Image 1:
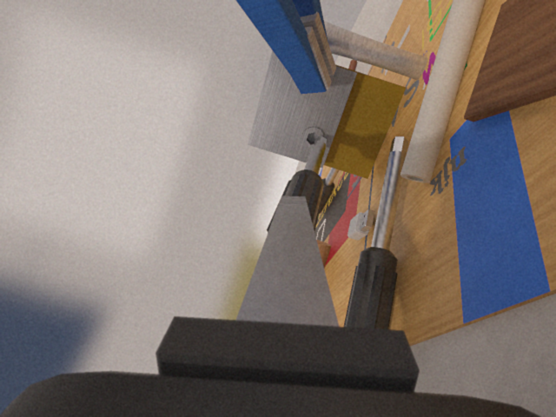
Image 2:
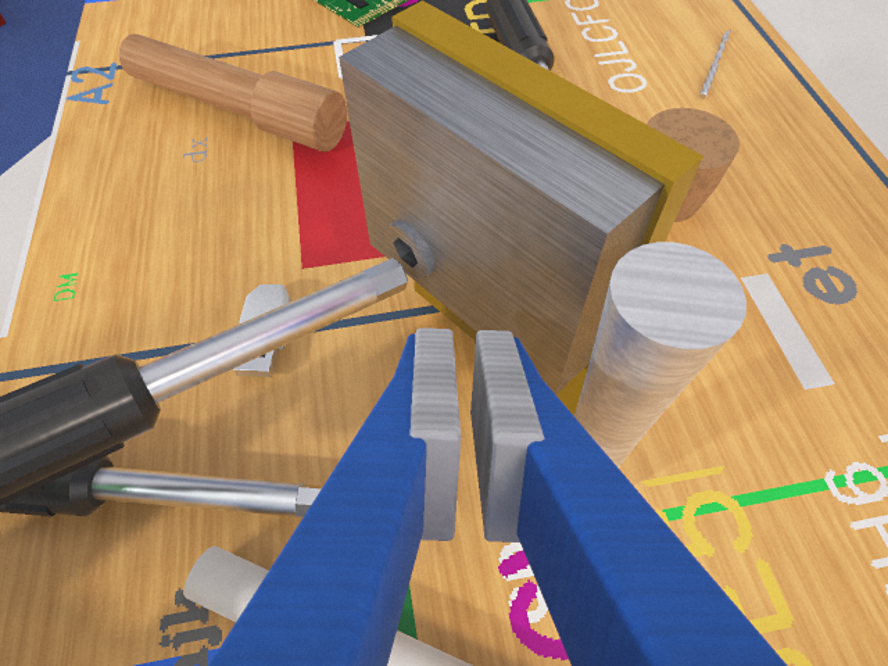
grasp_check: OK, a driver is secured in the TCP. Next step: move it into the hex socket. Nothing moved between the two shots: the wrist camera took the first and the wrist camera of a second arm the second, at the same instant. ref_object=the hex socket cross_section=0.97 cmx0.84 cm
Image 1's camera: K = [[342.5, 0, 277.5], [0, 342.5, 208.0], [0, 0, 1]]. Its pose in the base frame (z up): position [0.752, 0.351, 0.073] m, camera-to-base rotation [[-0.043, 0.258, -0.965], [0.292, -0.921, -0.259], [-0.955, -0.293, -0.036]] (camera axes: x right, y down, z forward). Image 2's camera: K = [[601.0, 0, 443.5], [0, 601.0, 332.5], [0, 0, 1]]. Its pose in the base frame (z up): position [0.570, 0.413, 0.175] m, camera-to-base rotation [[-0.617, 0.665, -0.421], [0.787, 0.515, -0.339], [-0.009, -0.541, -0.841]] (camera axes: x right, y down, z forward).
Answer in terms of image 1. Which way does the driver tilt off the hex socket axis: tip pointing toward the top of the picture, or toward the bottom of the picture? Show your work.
Tip at x=321, y=141
50 mm back along its center line: x=311, y=170
If it were straight, that would be at x=324, y=158
The difference has a component of 12.6 px toward the bottom of the picture
At about 1.63 px/mm, that's 12.6 / 1.63 = 7.7 mm
Its tail end leans asin(7.7 / 50) = 9° that way, so its tip points toward the top of the picture
=> Up
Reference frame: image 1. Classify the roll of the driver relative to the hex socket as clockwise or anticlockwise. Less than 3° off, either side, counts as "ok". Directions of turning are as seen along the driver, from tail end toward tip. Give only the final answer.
Anticlockwise
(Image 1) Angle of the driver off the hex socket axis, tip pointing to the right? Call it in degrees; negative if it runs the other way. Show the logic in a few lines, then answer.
Tip at x=321, y=141
50 mm back along its center line: x=311, y=170
If it were straight, that would be at x=324, y=158
The difference has a component of 11.9 px to the left
At about 1.68 px/mm, that's 11.9 / 1.68 = 7.1 mm
Its tail end leans asin(7.1 / 50) = 8° that way, so its tip points to the right
=> 8
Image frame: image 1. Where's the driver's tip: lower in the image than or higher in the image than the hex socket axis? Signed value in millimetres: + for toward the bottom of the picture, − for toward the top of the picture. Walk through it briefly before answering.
Tip at x=321, y=141, hex socket at x=312, y=138
Gap along the axis ≈ 2.3 mm
Pushed straight in, it lands at x=321, y=141
Its miss has a component of 2.4 px toward the bottom of the picture
Scale that way ≈ 1.37 px/mm
Offset = 2.4 / 1.37 = 1.8 mm
=> 1.8
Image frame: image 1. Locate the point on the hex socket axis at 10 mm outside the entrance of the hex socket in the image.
x=312, y=141
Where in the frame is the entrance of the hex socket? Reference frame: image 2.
x=405, y=252
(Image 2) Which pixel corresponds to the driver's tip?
x=400, y=273
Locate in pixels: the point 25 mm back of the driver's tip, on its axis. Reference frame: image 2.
x=316, y=310
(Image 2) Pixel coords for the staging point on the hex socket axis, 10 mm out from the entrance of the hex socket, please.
x=376, y=274
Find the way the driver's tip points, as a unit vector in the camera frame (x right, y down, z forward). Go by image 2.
[0.83, -0.42, 0.37]
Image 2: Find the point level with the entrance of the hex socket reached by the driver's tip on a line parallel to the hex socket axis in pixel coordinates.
x=407, y=268
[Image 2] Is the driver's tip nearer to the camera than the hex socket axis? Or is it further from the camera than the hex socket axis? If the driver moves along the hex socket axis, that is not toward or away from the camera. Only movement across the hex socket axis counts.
Further
